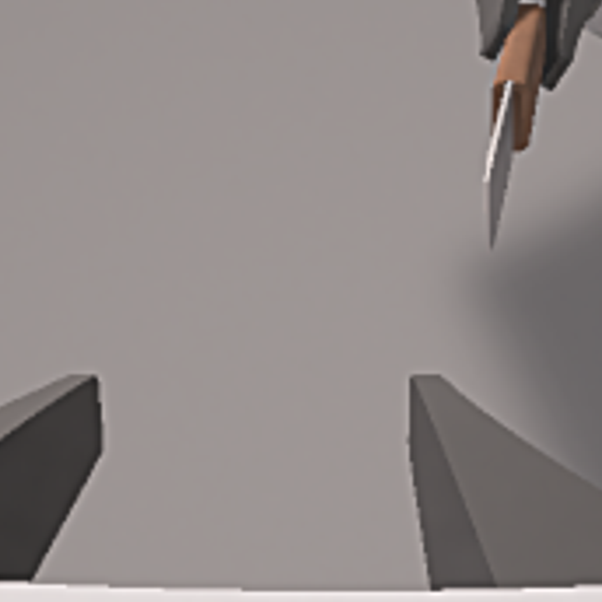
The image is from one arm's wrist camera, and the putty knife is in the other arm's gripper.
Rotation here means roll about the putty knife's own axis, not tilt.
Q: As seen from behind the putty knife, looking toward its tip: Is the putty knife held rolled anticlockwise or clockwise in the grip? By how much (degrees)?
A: 29° clockwise
